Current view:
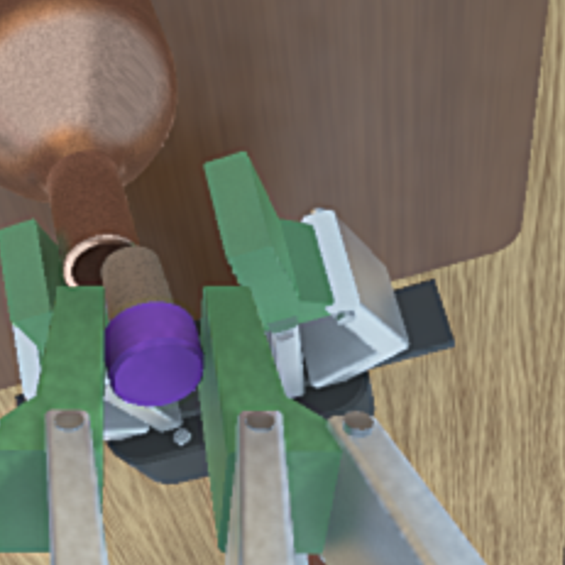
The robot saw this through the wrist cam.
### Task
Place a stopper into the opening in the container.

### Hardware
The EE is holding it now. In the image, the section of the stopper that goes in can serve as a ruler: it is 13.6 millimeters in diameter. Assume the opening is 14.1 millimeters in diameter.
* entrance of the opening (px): (103, 269)
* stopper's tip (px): (131, 269)
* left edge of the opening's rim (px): (71, 276)
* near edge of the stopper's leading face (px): (125, 247)
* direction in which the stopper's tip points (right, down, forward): [-0.16, -0.72, 0.68]
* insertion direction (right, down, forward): [-0.16, -0.72, 0.68]
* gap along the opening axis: 1.5 mm
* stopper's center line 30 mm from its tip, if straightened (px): (157, 371)
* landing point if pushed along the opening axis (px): (129, 265)
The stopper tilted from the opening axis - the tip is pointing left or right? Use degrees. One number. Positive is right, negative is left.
0
